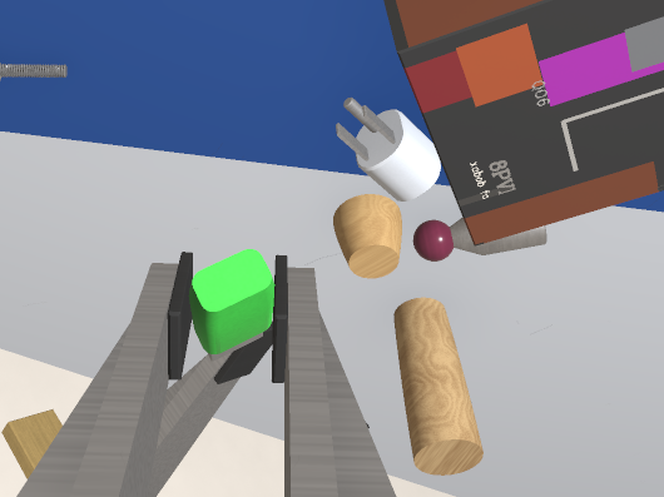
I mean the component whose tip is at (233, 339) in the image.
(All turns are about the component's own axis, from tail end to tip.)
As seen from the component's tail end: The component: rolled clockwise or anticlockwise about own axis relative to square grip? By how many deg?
29° anticlockwise
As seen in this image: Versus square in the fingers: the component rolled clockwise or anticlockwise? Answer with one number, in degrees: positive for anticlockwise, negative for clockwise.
+29
